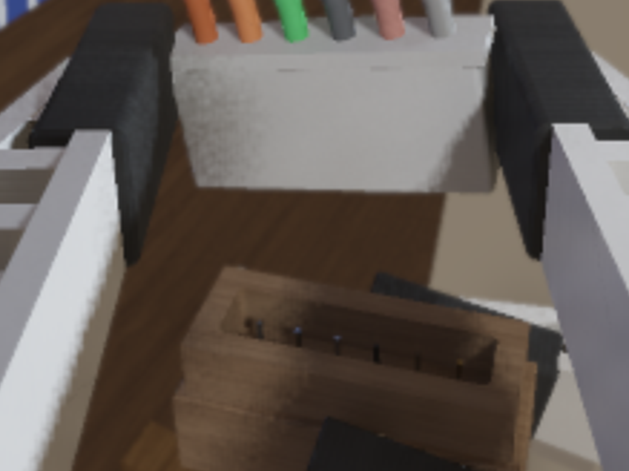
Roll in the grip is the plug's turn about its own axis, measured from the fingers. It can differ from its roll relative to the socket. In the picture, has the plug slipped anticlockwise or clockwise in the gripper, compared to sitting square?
clockwise

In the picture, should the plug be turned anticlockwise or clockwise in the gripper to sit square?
anticlockwise

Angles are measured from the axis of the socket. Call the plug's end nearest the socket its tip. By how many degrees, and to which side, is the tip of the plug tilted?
8° to the right

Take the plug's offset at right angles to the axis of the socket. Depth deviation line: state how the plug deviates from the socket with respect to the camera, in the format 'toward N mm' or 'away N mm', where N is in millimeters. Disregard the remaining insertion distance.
toward 3.4 mm

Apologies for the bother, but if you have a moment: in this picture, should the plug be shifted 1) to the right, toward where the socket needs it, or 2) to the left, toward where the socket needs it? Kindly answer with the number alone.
1

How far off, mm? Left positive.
1.0 mm

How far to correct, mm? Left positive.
-1.0 mm

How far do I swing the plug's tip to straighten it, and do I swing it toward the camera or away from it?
3°, away from the camera

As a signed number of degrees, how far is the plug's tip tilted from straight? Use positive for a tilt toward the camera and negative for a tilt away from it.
+3°

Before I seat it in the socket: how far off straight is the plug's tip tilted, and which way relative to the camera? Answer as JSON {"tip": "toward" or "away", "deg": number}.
{"tip": "toward", "deg": 3}
